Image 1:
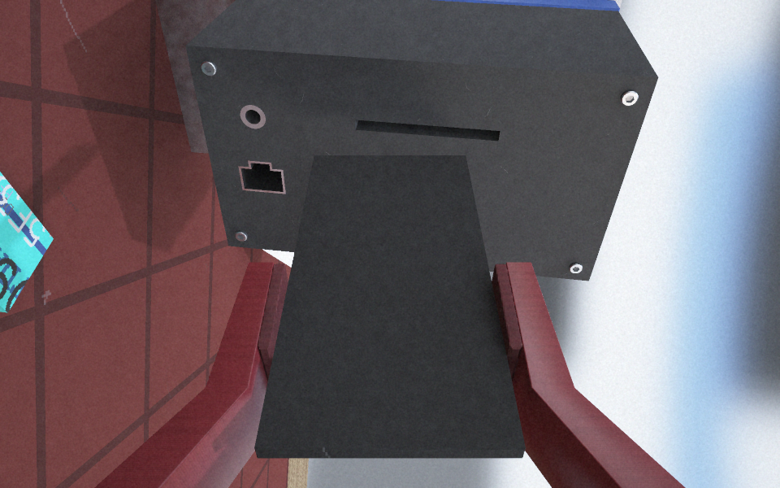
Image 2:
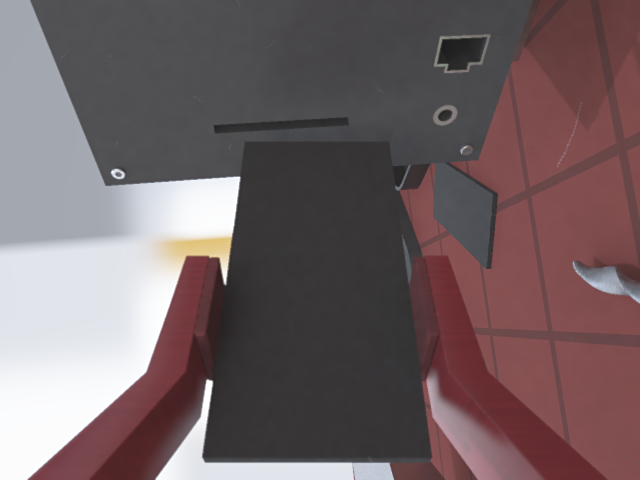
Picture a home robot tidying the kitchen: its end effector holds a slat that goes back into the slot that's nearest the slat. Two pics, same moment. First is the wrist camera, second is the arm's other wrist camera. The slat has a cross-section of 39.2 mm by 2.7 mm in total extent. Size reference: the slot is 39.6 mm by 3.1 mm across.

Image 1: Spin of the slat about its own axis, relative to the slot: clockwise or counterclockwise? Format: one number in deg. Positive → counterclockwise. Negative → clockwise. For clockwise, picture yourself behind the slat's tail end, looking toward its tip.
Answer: +1

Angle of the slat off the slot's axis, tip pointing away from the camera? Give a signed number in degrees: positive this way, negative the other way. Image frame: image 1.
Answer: +1

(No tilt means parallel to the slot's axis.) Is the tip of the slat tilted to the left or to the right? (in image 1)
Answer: The tip is tilted to the left.

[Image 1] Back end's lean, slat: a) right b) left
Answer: a

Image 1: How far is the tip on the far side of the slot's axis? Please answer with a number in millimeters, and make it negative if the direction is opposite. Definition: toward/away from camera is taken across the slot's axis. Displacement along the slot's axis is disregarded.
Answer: +3.5

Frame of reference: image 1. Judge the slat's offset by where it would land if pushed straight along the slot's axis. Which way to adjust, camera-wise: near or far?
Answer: Near.

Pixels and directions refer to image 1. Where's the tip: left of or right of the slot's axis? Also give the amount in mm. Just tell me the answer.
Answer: Left, 8.1 mm

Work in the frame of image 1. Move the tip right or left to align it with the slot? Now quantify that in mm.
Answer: Right, 8.1 mm
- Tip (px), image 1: (390, 159)
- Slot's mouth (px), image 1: (426, 130)
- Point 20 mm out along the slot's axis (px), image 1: (420, 169)
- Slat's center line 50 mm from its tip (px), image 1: (390, 295)
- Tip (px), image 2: (317, 145)
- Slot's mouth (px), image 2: (282, 125)
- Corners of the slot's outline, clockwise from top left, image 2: (213, 125), (350, 116), (349, 125), (214, 133)
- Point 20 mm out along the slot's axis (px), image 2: (288, 171)
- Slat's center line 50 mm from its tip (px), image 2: (317, 299)
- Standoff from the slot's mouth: 12.7 mm
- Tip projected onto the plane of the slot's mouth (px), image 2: (311, 116)
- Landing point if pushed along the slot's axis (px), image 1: (395, 136)

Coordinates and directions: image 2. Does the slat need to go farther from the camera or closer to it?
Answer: Farther from the camera, by 1.4 mm.

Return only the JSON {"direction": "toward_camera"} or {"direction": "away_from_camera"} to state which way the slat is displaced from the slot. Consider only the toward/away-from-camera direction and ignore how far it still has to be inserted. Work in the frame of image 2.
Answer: {"direction": "toward_camera"}
